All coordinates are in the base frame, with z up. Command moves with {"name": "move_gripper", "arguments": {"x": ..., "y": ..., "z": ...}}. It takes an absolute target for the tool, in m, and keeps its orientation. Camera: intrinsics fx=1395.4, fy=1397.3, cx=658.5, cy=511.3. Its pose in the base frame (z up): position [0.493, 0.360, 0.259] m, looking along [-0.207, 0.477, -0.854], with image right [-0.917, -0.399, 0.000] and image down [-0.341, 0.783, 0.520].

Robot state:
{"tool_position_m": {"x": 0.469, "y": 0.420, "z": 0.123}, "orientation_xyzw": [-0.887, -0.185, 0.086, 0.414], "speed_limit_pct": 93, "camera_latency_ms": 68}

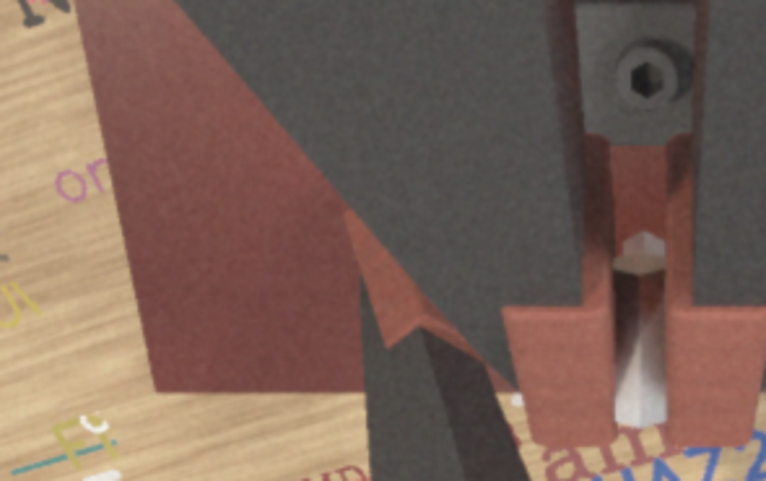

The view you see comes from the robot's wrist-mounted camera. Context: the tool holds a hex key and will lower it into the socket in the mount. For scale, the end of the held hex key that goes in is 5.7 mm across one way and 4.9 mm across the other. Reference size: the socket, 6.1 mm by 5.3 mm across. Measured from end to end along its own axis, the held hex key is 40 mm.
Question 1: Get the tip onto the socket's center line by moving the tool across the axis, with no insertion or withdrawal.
{"name": "move_gripper", "arguments": {"x": 0.470, "y": 0.417, "z": 0.123}}
